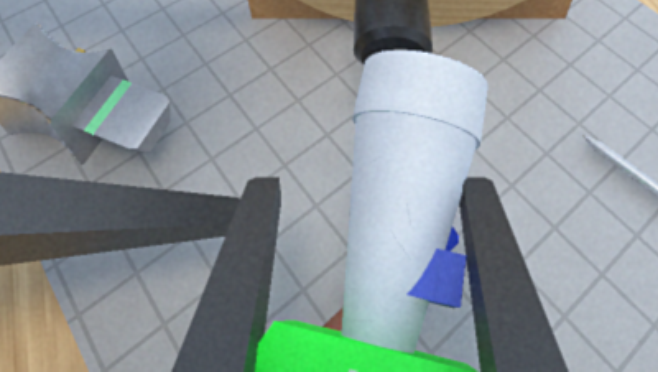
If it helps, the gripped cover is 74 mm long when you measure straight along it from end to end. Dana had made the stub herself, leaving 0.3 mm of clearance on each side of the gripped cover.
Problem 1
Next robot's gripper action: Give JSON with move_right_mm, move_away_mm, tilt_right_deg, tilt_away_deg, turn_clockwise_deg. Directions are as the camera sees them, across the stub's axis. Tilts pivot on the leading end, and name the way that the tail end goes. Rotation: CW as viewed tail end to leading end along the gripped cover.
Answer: {"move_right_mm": -8.1, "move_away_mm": 1.6, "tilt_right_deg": 13, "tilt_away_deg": -13, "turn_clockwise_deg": 0}
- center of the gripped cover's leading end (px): (425, 75)
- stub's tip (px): (393, 56)
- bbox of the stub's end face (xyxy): [360, 37, 425, 74]
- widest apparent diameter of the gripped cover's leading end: 125 px
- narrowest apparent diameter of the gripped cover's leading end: 42 px
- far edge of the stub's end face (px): (394, 74)
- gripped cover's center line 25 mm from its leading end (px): (407, 175)
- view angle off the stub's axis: 55°
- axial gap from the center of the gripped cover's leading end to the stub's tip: 7.5 mm
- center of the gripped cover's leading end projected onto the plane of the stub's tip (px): (423, 51)
